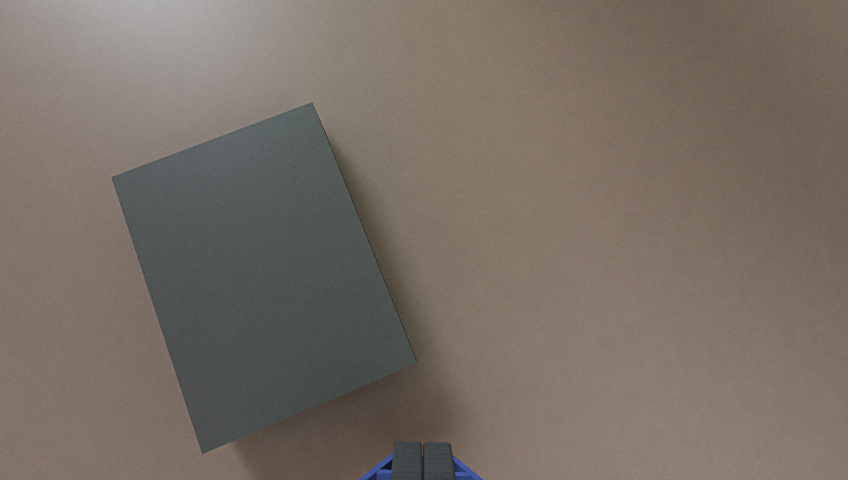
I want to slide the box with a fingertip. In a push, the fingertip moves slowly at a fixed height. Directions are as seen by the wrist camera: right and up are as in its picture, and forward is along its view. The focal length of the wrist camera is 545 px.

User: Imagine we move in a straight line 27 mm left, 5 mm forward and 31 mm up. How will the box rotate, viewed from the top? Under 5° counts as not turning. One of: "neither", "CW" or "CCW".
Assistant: neither
